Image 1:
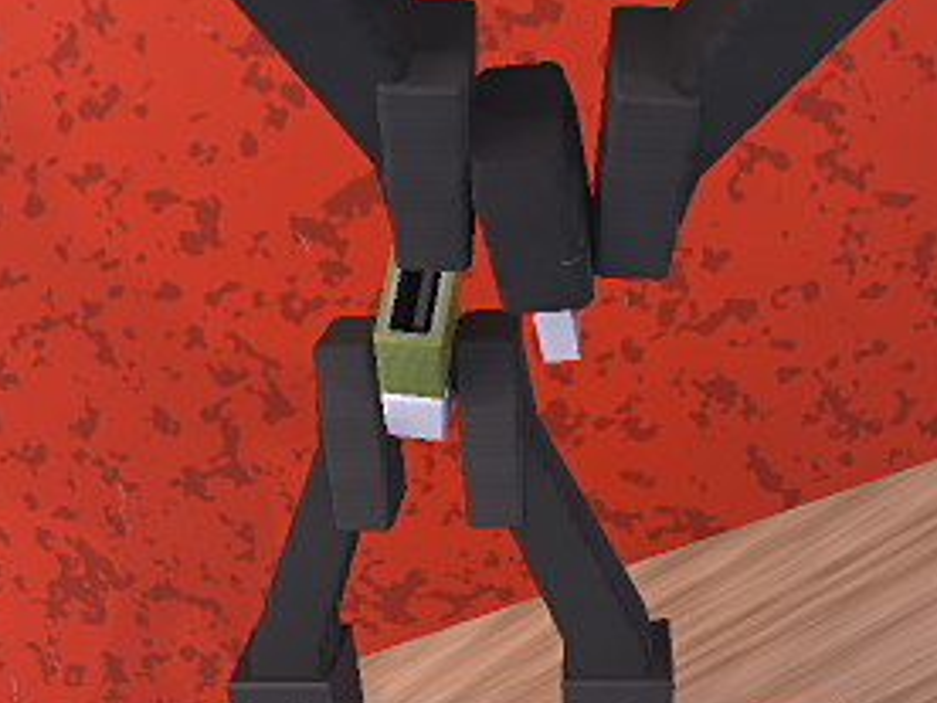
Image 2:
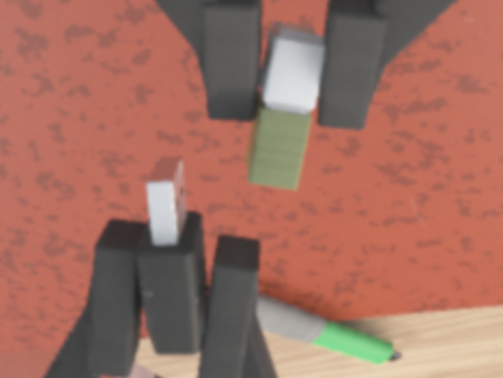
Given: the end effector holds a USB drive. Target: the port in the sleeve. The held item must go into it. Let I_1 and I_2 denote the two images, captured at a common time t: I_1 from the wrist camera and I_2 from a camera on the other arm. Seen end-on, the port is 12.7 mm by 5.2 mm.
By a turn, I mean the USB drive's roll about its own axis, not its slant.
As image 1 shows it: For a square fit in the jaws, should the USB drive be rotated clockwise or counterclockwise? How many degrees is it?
0°
